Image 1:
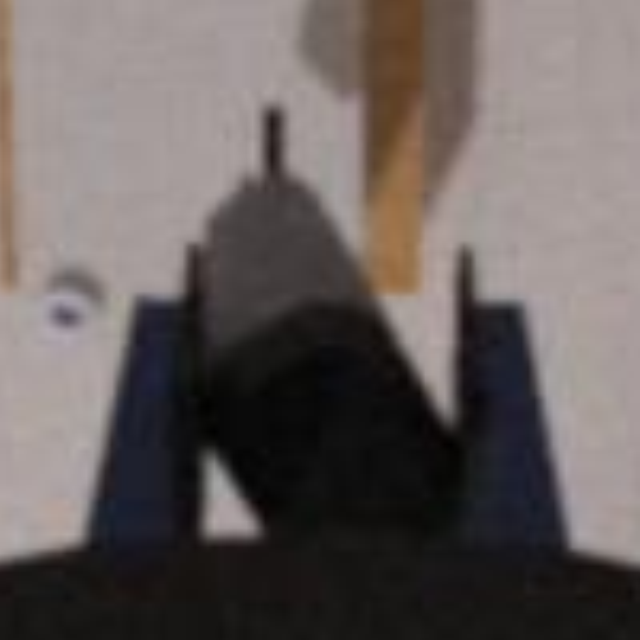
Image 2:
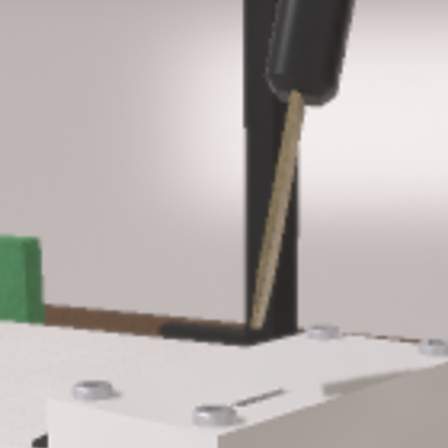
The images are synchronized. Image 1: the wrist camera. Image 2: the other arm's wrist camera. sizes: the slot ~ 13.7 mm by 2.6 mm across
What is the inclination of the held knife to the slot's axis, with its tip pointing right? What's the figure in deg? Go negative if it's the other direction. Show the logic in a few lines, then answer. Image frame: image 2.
Tip at (256, 327)
30 mm back along its center line: (292, 135)
If it were straight, that would be at (256, 130)
The difference has a component of 36.5 px right
At about 6.53 px/mm, that's 36.5 / 6.53 = 5.6 mm
Its back end leans asin(5.6 / 30) = 11° that way, so its tip points left
Answer: -11

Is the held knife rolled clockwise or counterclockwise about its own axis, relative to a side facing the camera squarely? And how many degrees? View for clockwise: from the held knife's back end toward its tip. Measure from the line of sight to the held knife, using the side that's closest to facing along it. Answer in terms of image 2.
6 degrees clockwise

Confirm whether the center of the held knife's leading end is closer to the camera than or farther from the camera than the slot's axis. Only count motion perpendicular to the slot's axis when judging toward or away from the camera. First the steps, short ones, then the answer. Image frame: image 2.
Image 2: tip at (256, 327), slot at (262, 397)
Image 1: tip at (272, 217), slot at (273, 166)
Let g be the gap along the axis, d the offset away from image 2's camera, and s the offset to the right in image 2
s ≈ -1.0 mm
In image 2 it looks 11.2 mm out along the axis: 0.97 g + 0.24 d = 11.2
In image 1 it looks 5.4 mm out along the axis: 0.3 g - 0.69 d - 0.66 s = 5.4
Solving: g = 12.0 mm, d = -1.7 mm
Answer: Closer

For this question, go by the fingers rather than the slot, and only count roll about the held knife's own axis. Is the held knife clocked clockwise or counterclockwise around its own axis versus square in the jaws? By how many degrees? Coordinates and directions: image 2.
32 degrees counterclockwise

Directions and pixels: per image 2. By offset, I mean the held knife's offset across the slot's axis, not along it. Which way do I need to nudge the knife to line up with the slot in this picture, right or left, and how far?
Right, 1.0 mm

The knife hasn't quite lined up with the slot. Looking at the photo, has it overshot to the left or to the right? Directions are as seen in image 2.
It has overshot to the left.

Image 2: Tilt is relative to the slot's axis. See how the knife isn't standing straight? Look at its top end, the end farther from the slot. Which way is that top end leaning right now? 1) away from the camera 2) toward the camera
1

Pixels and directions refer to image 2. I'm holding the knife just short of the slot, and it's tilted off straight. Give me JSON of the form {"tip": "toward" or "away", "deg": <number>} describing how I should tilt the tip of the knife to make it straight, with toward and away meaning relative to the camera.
{"tip": "away", "deg": 9}

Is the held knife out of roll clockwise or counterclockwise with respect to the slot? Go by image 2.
Counterclockwise

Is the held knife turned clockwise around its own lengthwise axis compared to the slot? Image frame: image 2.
No

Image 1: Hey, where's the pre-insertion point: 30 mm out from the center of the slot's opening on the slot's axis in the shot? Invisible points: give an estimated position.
(265, 260)

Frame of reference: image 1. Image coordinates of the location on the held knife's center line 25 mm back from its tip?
(279, 243)

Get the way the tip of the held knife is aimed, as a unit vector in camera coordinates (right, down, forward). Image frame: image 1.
[-0.05, -0.10, 0.99]

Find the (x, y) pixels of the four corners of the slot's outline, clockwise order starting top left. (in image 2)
(229, 404), (281, 388), (294, 390), (242, 406)

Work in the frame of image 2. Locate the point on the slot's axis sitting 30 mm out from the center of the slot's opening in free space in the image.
(262, 209)

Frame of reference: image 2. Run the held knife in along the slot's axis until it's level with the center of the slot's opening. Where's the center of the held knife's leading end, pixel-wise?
(256, 399)

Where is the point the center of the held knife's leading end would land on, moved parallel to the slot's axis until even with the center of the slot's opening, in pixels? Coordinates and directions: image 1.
(275, 182)

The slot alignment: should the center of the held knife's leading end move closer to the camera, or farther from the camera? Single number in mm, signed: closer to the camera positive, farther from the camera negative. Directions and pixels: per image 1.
1.8

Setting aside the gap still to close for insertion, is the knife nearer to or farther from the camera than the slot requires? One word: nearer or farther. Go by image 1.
farther

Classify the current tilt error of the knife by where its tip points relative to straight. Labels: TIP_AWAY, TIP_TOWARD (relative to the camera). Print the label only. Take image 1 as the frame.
TIP_AWAY

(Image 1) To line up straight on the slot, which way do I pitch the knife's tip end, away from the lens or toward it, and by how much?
Toward the lens, 14°
